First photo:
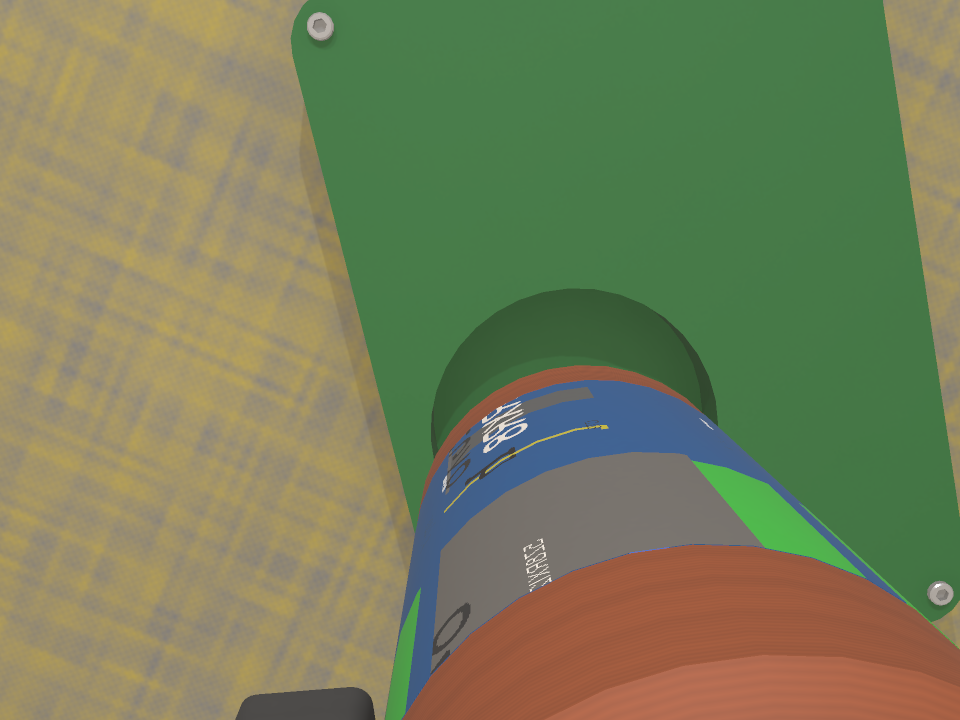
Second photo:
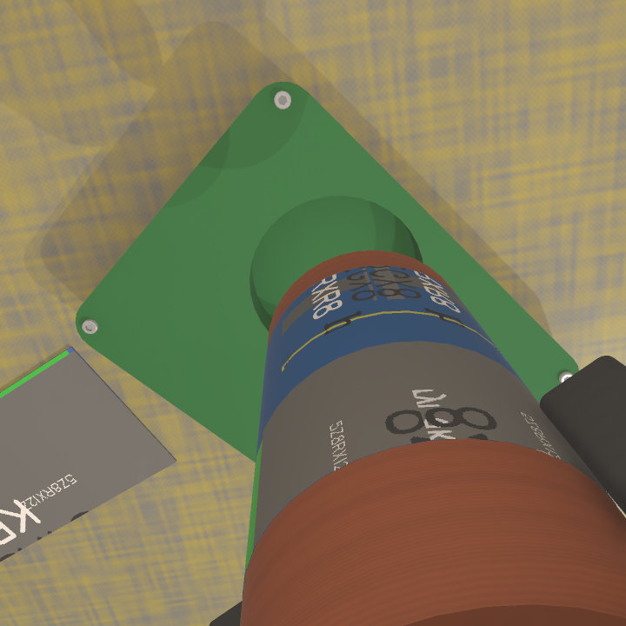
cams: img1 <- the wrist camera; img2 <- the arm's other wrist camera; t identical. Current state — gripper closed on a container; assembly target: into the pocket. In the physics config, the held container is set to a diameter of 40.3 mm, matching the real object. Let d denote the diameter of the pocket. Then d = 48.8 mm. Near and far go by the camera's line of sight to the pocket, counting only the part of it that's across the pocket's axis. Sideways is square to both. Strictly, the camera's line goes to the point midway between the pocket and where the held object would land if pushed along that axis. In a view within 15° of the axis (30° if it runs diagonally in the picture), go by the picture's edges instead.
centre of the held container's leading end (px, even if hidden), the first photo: (580, 520)
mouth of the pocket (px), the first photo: (574, 431)
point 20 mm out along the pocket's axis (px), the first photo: (588, 465)
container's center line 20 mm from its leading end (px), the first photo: (603, 586)
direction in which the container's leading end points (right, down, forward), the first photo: [-0.01, -0.17, 0.99]
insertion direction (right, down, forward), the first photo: [-0.01, -0.17, 0.99]
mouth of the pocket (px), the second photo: (337, 283)
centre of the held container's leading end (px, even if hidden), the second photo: (366, 341)
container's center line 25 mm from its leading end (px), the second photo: (385, 409)
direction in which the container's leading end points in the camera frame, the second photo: [-0.03, -0.40, 0.92]
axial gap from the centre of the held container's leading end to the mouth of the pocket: 42.2 mm
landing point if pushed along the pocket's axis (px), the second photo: (346, 274)
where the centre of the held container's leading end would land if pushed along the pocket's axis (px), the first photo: (552, 435)

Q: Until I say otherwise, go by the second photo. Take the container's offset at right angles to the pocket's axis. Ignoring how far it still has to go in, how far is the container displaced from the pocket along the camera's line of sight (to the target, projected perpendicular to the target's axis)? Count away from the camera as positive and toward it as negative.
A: -1.9 mm

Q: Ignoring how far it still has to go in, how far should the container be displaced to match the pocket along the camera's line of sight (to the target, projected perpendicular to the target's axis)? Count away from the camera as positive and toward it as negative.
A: +1.9 mm

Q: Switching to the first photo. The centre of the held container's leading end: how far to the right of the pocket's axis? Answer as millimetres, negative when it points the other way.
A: -3.7

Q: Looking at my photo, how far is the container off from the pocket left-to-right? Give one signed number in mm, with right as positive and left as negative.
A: -3.7 mm
